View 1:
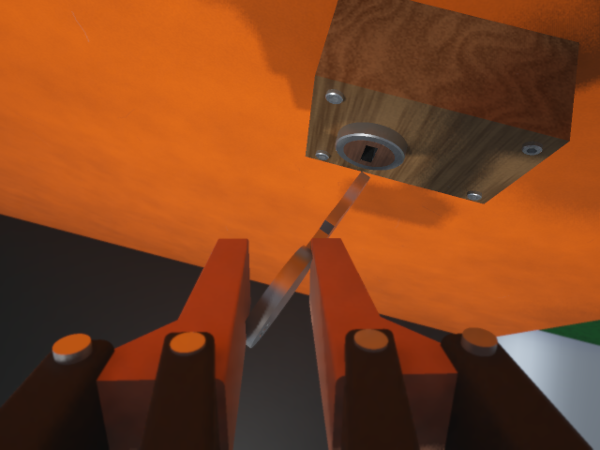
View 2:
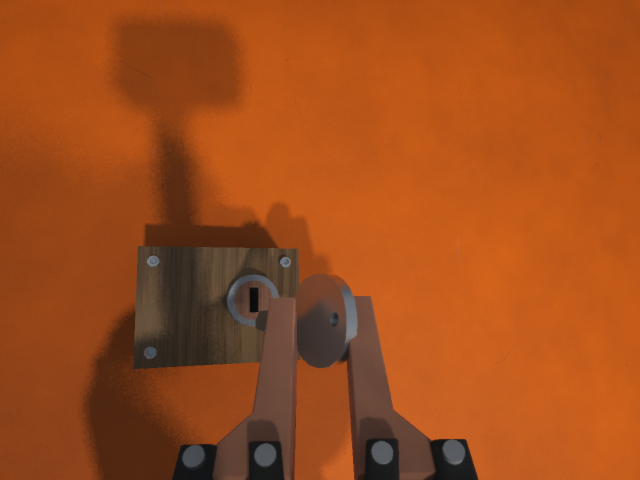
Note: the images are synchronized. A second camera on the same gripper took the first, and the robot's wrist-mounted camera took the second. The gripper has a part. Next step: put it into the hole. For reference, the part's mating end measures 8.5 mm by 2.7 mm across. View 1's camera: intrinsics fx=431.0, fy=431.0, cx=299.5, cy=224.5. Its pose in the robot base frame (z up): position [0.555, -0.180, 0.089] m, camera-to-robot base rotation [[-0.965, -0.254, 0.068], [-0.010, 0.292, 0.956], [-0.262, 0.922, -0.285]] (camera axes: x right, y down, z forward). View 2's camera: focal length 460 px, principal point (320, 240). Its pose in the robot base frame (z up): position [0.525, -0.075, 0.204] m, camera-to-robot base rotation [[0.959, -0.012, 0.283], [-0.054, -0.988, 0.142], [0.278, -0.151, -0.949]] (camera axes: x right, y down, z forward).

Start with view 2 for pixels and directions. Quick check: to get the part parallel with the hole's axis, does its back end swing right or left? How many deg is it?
Left, 20°

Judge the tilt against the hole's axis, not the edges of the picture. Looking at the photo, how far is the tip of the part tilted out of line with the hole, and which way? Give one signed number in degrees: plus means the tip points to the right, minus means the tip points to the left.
-20°

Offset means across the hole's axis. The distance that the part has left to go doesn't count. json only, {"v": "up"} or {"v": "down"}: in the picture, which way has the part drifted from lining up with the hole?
{"v": "down"}

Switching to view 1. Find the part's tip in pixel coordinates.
(365, 176)

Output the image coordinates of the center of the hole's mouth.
(368, 154)

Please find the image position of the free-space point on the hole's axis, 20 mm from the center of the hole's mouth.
(352, 220)

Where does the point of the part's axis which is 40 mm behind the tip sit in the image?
(270, 307)

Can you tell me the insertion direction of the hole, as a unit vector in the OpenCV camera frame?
[0.26, -0.92, 0.28]

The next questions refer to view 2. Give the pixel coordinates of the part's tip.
(259, 323)

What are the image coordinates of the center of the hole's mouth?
(253, 299)

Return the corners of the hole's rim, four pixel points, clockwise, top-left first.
(249, 287), (258, 287), (258, 312), (249, 312)

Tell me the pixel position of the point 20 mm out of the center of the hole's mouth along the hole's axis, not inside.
(262, 298)

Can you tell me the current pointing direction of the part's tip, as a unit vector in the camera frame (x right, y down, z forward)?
[-0.59, 0.17, 0.79]

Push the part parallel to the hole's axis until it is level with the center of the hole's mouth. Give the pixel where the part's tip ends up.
(254, 323)

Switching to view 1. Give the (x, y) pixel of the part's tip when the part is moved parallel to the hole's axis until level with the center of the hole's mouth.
(374, 139)
